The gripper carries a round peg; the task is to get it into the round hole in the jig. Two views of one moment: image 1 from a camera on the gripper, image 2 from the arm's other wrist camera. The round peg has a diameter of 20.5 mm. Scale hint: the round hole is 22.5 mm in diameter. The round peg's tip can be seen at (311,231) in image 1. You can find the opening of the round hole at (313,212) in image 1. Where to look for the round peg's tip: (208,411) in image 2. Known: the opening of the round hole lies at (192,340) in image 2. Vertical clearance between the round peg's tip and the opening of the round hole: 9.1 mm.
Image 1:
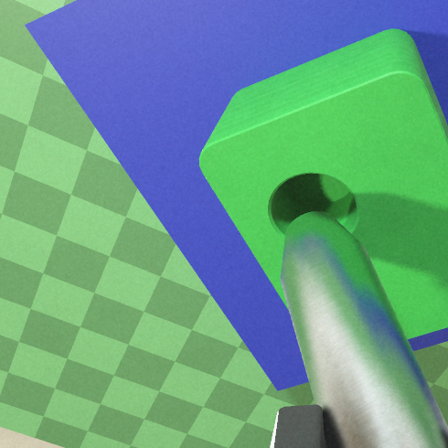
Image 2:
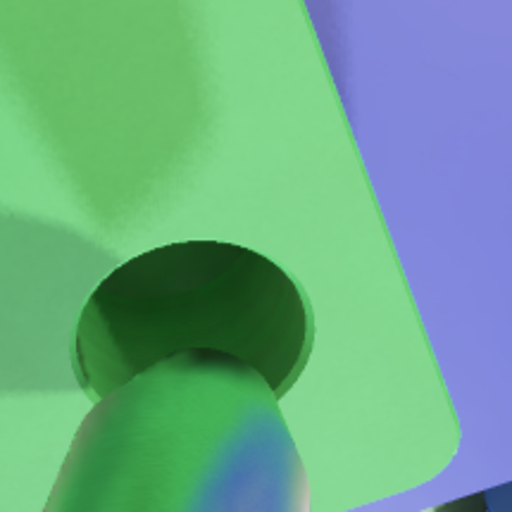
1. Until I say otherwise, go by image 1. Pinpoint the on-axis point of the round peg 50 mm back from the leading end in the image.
(385,431)

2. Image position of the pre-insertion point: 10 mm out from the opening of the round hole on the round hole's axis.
(310,235)

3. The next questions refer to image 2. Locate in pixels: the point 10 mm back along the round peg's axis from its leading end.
(191,472)

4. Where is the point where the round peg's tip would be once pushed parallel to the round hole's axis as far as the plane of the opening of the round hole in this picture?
(189,346)

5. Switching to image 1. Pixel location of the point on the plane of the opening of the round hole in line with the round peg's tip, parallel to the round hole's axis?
(314,209)

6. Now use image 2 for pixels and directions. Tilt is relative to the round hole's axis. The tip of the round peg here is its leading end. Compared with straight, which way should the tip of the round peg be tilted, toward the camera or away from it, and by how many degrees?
Toward the camera, 15°

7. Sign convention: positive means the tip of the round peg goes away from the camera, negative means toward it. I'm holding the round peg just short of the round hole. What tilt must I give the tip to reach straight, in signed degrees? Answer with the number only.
-15

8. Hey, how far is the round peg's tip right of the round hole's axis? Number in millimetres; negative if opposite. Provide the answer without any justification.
0

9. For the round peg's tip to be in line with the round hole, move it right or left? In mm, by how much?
0 mm

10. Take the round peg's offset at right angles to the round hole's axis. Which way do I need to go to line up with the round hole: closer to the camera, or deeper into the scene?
Closer to the camera.

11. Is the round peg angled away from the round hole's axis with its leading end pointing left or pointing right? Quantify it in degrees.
Right, 16°

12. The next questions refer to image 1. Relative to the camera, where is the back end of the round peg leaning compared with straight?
Away from the camera

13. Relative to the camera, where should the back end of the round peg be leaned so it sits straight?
Toward the camera
